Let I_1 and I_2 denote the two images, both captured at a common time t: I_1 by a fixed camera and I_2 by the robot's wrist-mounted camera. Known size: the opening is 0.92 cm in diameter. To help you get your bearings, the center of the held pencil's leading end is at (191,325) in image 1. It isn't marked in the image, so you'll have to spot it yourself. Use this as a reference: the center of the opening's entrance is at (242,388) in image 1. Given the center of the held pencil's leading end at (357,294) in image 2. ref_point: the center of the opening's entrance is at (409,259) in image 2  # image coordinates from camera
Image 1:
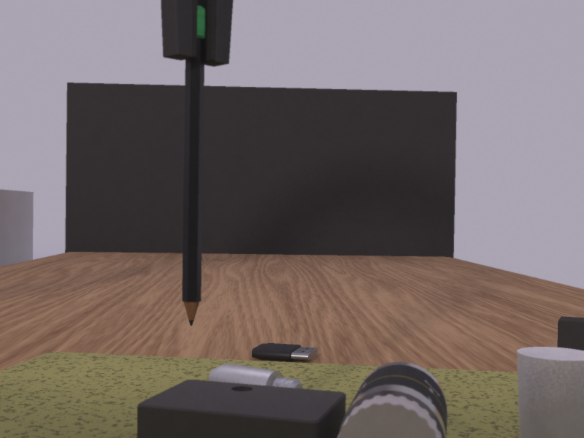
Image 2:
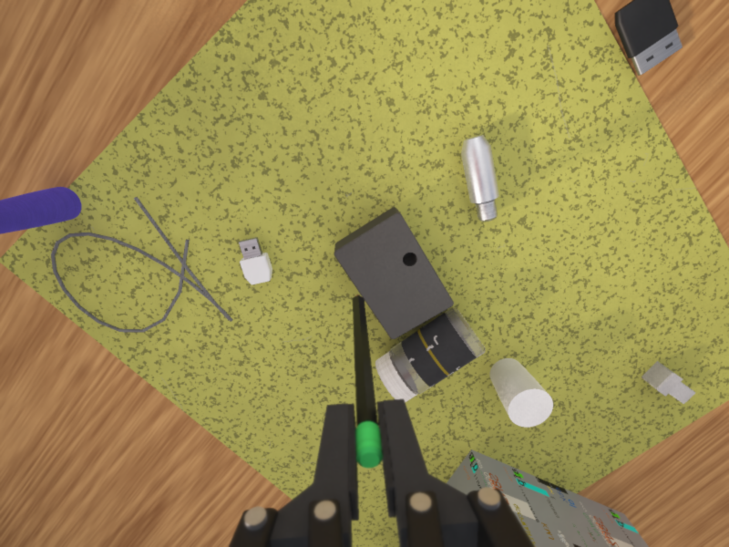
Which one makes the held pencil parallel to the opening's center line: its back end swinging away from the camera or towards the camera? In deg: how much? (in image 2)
0°
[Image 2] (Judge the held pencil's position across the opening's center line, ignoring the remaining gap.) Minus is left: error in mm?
-35.5 mm
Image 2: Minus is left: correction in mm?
35.5 mm
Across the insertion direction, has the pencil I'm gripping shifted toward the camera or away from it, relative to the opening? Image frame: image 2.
It has shifted away from the camera.
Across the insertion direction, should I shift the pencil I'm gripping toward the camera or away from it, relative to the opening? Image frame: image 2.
I should shift it toward the camera.
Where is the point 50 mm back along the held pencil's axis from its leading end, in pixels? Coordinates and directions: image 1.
(193,195)
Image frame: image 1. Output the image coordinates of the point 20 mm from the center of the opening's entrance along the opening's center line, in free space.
(242,341)
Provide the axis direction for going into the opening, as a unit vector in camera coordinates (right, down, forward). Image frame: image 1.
[-0.02, 1.00, 0.02]
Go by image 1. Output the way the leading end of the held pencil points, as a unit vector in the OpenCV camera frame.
[-0.02, 1.00, 0.02]
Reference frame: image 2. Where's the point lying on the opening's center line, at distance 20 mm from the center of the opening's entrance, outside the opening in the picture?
(415,269)
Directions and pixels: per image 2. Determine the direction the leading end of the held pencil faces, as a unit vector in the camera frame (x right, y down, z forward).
[-0.04, -0.32, 0.95]
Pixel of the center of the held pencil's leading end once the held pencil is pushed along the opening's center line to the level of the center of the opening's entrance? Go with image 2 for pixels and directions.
(356,276)
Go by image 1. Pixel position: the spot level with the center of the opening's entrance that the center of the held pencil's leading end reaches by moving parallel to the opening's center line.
(190,406)
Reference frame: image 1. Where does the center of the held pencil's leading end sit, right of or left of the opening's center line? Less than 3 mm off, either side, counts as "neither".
left
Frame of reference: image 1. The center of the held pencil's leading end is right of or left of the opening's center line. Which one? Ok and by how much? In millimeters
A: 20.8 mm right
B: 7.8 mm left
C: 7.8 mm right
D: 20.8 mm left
D
